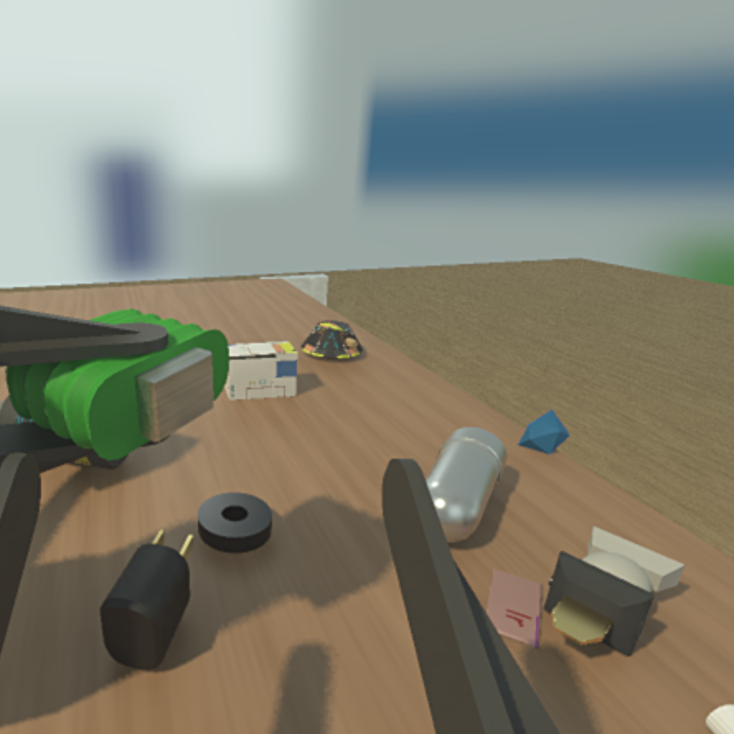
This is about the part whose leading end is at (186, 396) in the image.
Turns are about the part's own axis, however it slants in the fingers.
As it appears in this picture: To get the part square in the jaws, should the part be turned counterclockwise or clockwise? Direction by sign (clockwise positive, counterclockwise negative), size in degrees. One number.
3.5
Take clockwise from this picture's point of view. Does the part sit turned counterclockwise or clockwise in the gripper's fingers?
Counterclockwise
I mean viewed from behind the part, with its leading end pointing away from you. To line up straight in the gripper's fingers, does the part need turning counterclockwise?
Yes
